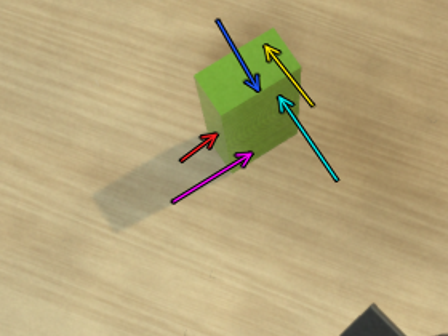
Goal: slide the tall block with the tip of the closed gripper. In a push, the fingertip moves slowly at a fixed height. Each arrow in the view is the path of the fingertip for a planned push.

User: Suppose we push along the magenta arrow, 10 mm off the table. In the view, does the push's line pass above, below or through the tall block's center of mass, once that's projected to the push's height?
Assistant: Below it

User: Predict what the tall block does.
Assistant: It slides, and turns counterclockwise by about 20° (seen from above).
